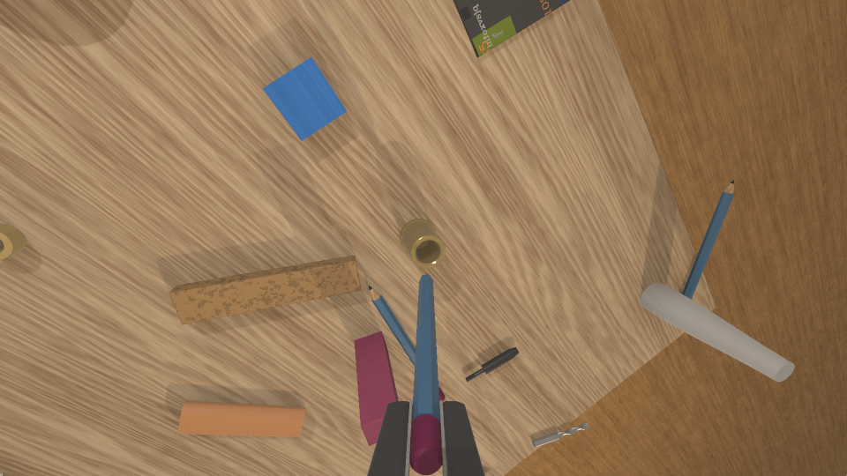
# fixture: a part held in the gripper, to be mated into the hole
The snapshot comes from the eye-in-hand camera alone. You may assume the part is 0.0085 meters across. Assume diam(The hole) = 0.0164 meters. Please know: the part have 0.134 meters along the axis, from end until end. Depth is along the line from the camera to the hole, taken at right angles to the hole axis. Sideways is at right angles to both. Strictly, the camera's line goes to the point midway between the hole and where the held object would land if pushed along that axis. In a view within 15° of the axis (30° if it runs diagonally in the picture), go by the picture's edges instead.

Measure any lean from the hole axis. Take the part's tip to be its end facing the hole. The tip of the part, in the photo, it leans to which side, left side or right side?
right
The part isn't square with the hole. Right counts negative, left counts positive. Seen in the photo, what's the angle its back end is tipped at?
10°
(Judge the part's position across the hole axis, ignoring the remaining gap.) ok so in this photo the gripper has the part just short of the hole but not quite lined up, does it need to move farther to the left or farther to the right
farther to the right
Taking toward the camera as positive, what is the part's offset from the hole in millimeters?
-9.2 mm
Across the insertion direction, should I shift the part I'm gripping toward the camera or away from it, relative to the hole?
I should shift it toward the camera.
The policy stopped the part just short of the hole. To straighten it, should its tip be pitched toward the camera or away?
Its tip should be pitched toward the camera.
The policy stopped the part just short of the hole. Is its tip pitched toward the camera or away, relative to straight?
Its tip is pitched away from the camera.
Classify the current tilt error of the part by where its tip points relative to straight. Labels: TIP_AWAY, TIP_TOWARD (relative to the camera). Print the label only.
TIP_AWAY
